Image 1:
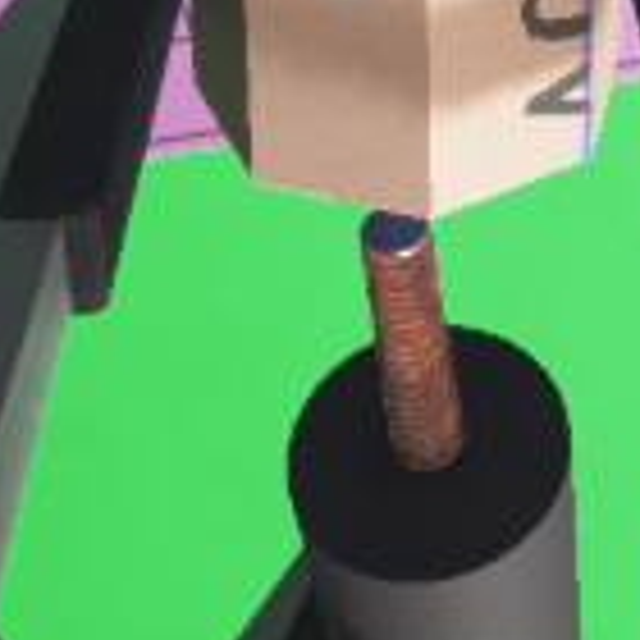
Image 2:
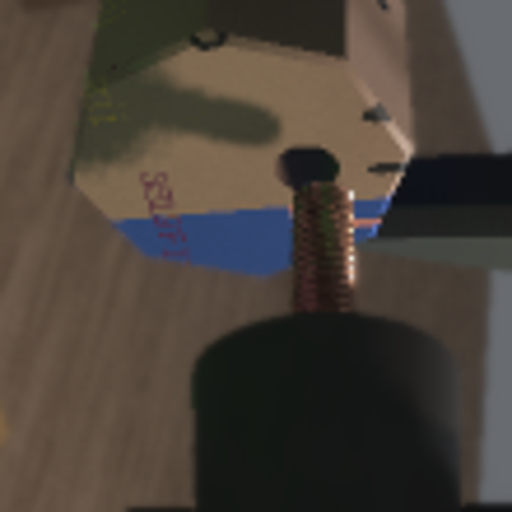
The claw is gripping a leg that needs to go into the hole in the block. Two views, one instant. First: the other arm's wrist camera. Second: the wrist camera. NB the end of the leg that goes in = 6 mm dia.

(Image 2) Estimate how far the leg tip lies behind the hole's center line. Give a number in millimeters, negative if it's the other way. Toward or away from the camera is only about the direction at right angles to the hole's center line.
-3
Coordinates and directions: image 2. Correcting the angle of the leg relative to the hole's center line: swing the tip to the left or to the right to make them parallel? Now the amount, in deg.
0.8° right
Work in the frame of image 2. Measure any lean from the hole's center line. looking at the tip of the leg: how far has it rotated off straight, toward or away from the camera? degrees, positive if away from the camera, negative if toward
-6.9°
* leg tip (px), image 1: (394, 226)
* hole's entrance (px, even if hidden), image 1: (426, 128)
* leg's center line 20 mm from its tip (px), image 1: (428, 443)
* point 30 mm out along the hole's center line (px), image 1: (431, 457)
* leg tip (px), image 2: (322, 197)
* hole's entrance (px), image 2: (306, 168)
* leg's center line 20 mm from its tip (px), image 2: (325, 384)
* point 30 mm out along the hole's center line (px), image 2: (303, 421)
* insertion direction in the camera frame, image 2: [0.01, -0.71, 0.70]
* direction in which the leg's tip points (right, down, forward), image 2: [0.00, -0.79, 0.61]
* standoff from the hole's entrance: 7 mm
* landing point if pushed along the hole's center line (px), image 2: (322, 147)
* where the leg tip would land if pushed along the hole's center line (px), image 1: (392, 147)
